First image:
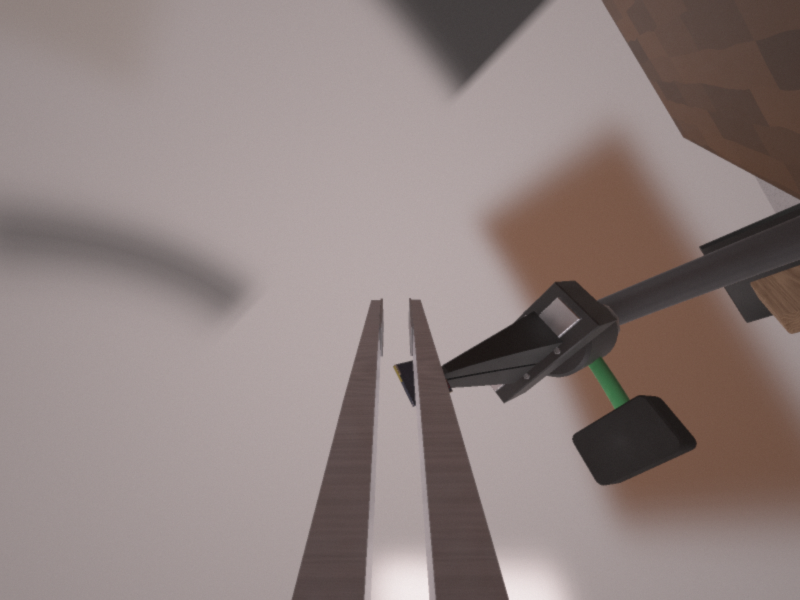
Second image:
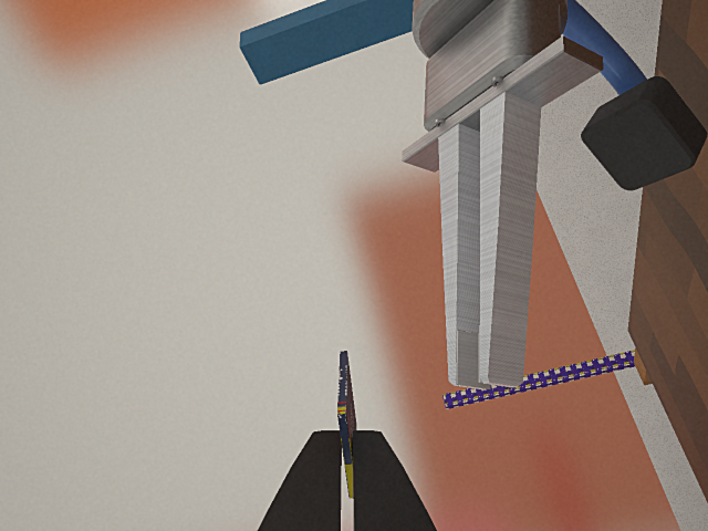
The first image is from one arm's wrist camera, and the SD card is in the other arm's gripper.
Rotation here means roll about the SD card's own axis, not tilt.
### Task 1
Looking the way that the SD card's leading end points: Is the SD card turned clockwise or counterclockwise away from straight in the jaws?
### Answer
counterclockwise
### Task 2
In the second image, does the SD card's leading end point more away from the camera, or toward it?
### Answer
away
